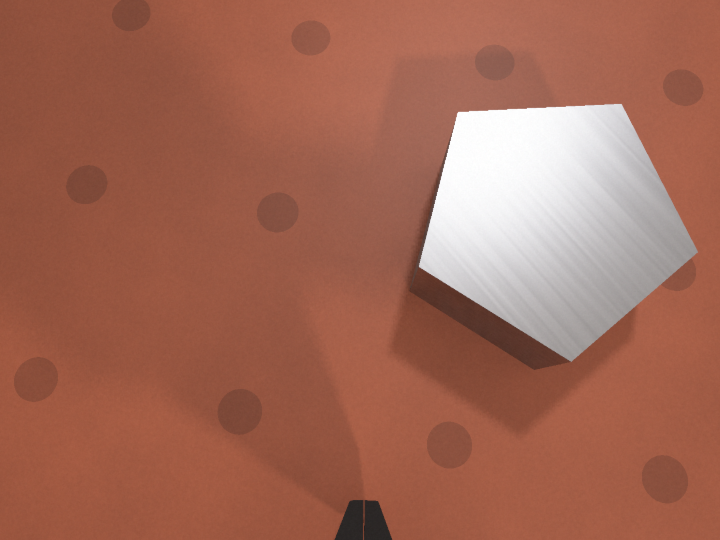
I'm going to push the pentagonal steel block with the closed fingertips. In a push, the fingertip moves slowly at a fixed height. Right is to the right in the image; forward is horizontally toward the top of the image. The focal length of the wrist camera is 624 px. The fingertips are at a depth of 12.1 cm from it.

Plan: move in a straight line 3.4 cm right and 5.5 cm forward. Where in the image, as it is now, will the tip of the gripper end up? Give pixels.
(525, 242)

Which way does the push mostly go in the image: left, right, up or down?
up

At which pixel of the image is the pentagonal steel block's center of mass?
(535, 233)

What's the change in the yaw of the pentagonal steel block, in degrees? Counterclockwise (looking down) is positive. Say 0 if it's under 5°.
0
